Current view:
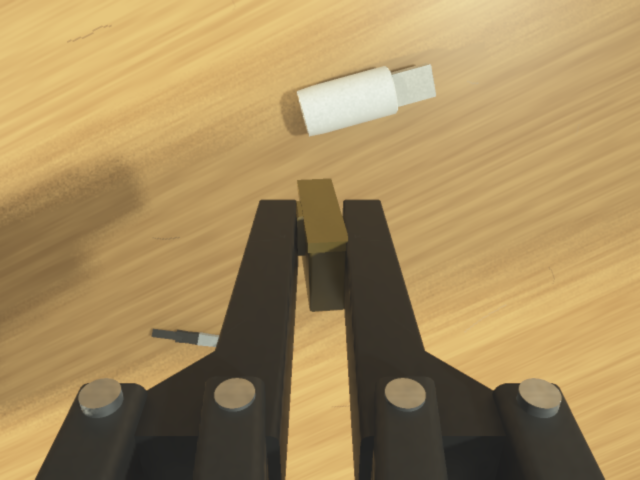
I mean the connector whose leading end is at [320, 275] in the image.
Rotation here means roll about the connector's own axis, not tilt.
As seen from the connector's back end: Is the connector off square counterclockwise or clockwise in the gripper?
counterclockwise

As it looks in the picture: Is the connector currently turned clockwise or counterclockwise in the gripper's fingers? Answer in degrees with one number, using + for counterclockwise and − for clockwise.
+6
